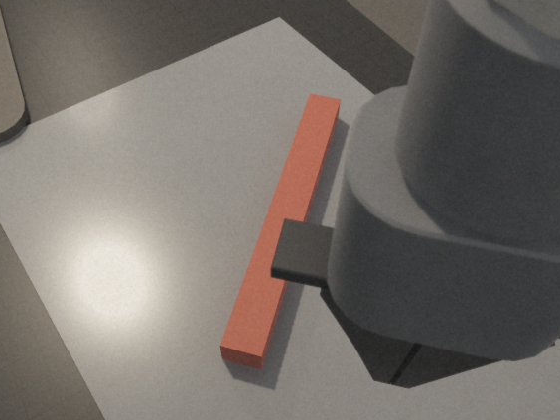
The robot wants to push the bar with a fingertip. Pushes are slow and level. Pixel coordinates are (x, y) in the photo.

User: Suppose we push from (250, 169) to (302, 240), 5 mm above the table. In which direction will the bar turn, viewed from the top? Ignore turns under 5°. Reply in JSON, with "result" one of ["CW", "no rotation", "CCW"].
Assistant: {"result": "no rotation"}

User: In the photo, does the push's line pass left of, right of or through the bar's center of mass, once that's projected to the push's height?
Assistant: Through it

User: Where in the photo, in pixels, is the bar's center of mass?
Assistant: (289, 211)

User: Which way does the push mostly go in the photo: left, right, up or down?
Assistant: down
